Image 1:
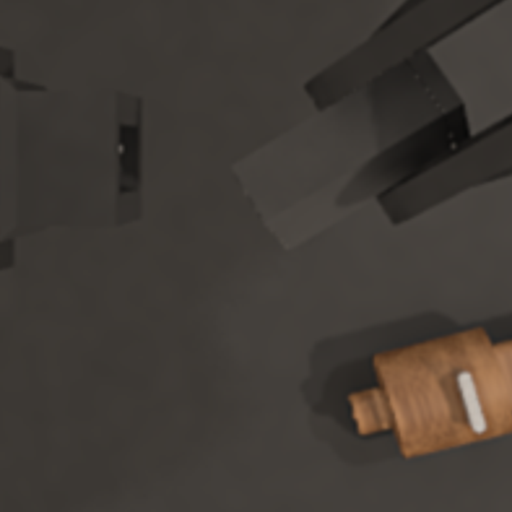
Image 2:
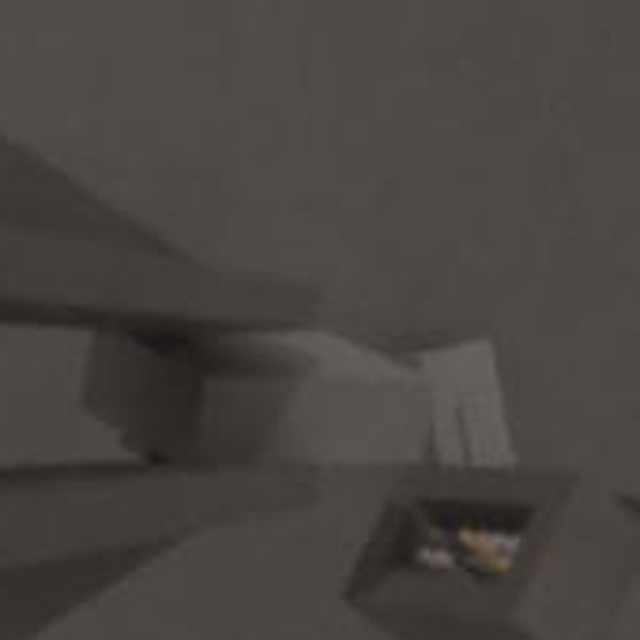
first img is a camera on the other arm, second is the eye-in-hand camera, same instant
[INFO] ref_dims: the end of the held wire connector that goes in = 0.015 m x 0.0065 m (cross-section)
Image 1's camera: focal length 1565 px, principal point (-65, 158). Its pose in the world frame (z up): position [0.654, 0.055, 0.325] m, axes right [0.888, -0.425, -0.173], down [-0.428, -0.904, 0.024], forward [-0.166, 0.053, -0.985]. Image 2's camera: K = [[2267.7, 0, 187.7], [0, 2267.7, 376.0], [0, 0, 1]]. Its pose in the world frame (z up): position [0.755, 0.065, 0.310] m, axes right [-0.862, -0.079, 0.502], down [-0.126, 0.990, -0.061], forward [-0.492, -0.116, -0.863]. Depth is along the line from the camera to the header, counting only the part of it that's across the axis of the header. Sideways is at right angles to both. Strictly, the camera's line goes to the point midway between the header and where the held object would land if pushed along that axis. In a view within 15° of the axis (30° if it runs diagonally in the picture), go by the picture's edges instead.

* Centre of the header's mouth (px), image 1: (129, 158)
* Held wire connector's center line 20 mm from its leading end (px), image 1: (435, 103)
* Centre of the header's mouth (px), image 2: (455, 537)
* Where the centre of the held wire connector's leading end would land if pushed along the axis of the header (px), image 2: (482, 481)
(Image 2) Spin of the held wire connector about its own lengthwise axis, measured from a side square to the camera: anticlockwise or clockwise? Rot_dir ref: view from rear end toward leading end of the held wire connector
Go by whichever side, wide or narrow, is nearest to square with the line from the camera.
Clockwise
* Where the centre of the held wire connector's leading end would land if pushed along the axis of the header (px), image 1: (129, 209)
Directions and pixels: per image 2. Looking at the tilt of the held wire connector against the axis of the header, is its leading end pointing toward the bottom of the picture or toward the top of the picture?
Up
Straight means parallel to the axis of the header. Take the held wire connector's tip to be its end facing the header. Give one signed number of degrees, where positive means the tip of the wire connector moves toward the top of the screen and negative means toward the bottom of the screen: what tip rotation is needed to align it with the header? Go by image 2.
-30
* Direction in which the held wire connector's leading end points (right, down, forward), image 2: [0.85, 0.01, 0.53]
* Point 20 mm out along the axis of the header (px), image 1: (330, 158)
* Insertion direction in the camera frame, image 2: [0.71, 0.54, 0.46]
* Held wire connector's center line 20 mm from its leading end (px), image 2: (156, 393)
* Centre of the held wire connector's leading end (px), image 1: (259, 210)
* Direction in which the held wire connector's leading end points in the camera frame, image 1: [-0.82, 0.53, 0.19]
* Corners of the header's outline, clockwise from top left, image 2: (413, 496), (537, 505), (501, 581), (378, 567)
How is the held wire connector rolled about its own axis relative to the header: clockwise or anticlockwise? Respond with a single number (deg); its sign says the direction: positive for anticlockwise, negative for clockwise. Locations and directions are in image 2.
-15
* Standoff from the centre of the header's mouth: 13 mm
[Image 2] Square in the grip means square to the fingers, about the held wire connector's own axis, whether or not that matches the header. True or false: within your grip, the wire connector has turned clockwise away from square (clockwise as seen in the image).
True
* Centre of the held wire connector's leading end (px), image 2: (374, 394)
